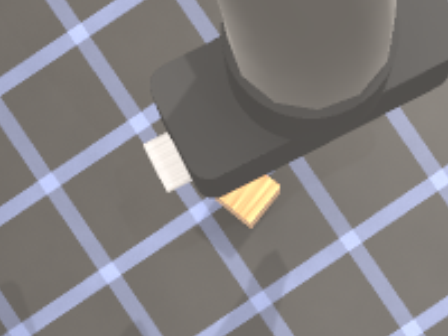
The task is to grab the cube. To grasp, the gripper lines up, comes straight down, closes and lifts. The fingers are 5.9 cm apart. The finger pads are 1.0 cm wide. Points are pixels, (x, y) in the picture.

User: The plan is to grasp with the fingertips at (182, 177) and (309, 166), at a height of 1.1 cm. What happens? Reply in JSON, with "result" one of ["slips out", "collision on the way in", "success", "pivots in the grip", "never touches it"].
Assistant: {"result": "slips out"}
